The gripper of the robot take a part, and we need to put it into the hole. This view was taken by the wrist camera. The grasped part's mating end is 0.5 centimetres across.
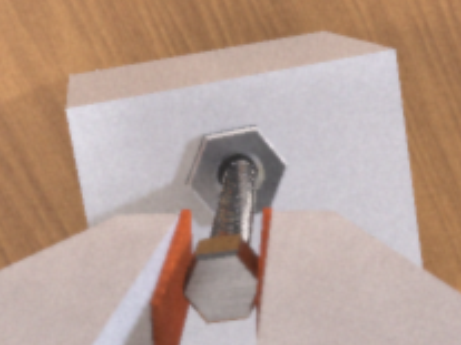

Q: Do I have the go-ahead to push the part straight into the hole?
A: Not yet. Tilt the part's tail end 14 degrees to the right and 4 degrees toward the top of the picture, pivoting on its tip. Then push it straight in.
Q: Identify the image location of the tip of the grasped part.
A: (241, 176)
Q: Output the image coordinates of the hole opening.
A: (238, 175)
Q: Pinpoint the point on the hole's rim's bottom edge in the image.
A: (238, 195)
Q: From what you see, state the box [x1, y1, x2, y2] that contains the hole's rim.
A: [218, 155, 259, 195]
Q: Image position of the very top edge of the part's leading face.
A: (241, 160)
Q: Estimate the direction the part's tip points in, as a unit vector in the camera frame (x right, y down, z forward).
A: [0.01, -0.20, 0.98]
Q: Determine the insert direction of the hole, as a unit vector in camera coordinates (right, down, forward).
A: [-0.23, -0.12, 0.97]
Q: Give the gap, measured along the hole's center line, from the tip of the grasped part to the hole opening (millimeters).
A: 2 mm
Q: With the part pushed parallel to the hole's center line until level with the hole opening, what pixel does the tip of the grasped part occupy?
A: (238, 173)
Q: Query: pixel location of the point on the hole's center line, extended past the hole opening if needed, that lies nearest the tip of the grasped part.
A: (241, 179)
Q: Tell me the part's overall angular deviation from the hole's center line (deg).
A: 15 degrees
